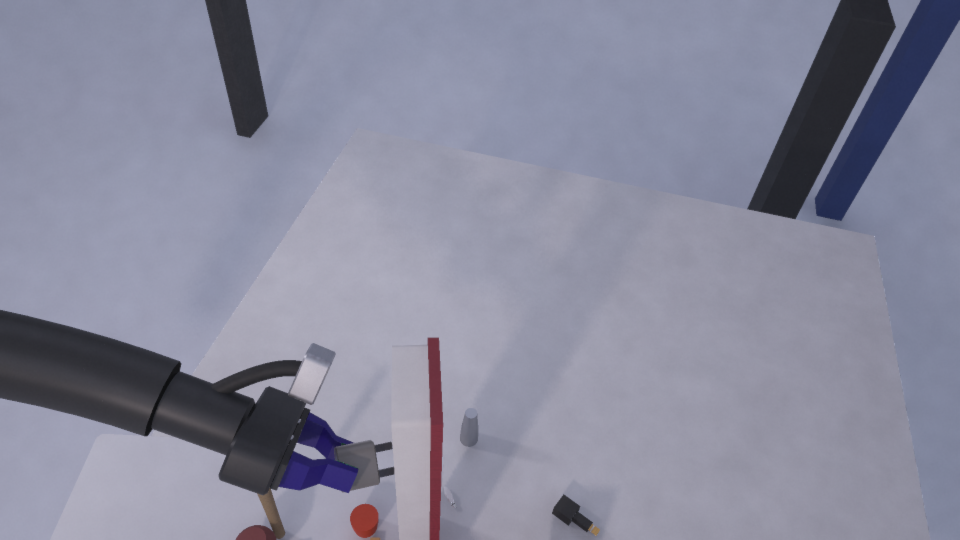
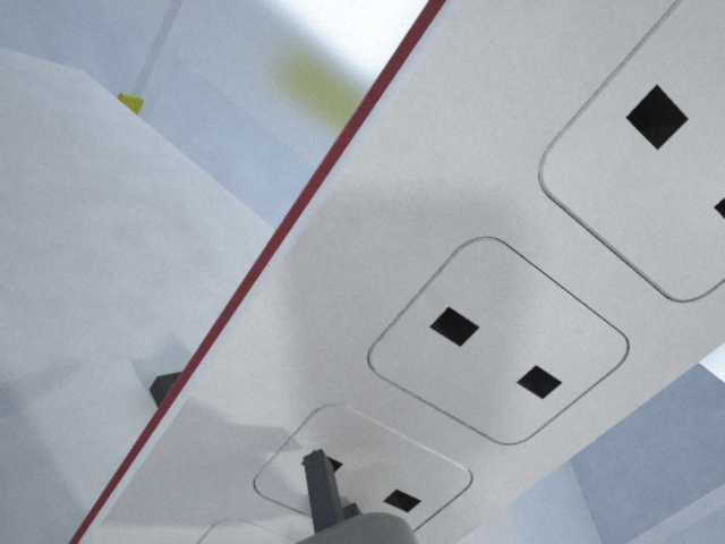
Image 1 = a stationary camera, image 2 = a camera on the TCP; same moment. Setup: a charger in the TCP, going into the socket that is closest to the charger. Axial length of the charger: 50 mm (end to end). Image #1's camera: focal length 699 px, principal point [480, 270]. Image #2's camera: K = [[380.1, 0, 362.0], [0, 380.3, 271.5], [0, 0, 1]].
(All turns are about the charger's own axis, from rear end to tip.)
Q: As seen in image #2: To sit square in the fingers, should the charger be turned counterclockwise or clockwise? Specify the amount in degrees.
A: clockwise, 18°
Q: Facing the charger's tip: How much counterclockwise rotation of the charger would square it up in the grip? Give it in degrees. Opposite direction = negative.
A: 18
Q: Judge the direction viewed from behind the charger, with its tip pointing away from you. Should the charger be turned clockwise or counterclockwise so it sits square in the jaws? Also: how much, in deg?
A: clockwise, 18°
